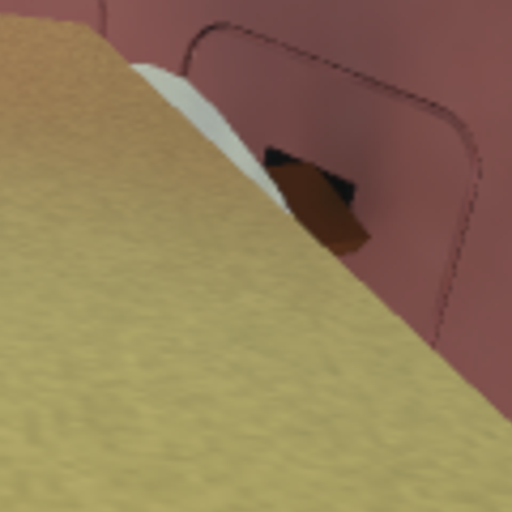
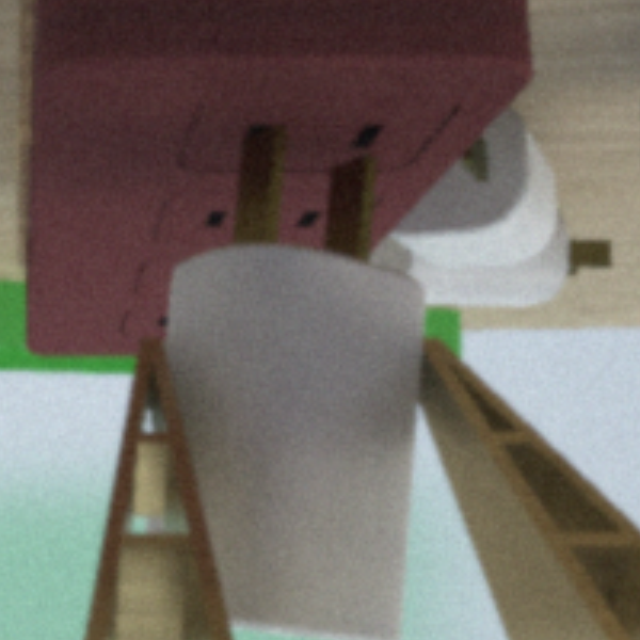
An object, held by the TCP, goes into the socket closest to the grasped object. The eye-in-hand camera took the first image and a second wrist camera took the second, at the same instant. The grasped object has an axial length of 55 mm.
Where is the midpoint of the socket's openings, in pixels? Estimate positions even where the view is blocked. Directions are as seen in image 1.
x=287, y=269

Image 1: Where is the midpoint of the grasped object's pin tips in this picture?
x=278, y=271

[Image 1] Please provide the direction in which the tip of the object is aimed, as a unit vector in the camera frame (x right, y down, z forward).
[0.70, -0.12, 0.70]

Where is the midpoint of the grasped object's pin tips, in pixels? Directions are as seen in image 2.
x=310, y=145

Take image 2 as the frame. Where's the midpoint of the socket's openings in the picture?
x=310, y=137

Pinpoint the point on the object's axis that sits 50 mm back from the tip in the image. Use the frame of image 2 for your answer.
x=270, y=586

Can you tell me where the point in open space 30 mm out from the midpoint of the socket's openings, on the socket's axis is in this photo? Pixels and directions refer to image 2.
x=322, y=395

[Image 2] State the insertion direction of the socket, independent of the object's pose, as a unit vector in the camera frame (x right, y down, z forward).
[0.00, -0.98, 0.19]

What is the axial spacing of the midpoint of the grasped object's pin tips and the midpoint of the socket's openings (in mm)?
1.0 mm

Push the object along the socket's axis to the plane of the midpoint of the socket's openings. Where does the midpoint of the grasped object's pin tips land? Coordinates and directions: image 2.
x=310, y=137

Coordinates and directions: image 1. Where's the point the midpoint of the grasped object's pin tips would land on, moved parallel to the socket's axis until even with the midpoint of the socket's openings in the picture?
x=287, y=268

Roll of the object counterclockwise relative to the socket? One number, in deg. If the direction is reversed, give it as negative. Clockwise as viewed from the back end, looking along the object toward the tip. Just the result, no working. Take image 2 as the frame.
-26

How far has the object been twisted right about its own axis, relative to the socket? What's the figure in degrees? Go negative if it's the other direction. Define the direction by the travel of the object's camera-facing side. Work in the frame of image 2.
+26

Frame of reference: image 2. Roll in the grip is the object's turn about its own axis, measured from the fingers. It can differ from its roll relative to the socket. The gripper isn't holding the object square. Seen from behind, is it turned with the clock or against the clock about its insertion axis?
It's turned with the clock.

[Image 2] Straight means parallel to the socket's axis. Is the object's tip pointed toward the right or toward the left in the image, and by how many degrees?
Toward the right, 7°

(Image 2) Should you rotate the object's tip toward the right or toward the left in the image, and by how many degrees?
Toward the left, 7°

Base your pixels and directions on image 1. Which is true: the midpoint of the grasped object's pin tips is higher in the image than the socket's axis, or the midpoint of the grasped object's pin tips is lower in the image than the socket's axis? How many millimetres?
Higher, 0.1 mm
